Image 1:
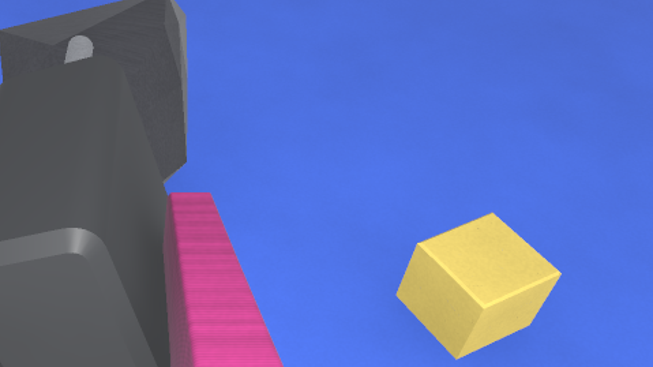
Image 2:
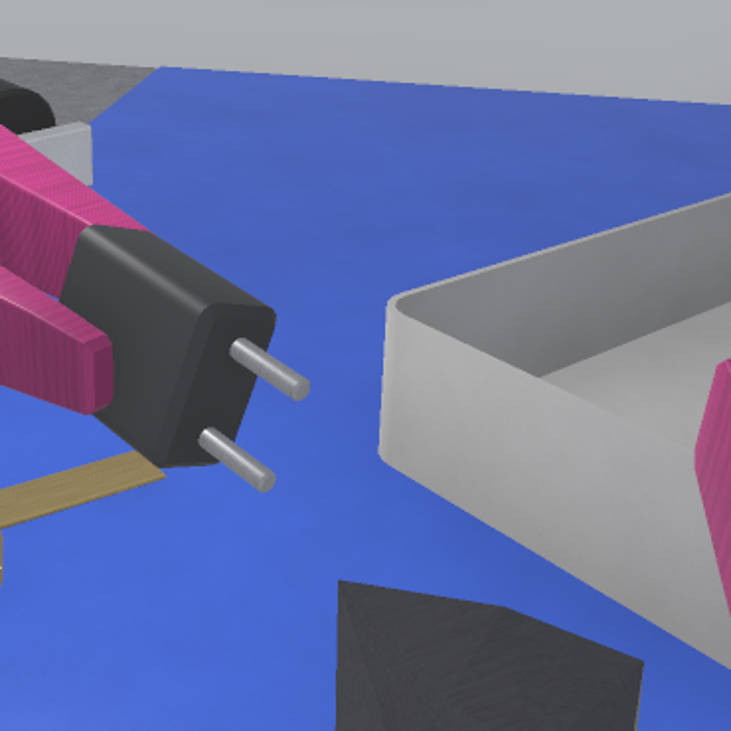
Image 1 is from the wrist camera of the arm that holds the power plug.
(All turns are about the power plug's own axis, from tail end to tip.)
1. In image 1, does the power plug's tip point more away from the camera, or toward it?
away

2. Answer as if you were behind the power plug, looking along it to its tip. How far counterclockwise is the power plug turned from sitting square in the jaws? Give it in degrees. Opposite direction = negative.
19

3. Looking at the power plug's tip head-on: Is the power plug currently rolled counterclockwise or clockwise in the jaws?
clockwise

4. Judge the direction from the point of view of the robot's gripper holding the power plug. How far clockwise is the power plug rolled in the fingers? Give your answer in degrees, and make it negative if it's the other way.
-19

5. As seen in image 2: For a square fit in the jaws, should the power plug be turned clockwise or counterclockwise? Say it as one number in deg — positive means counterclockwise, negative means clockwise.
19
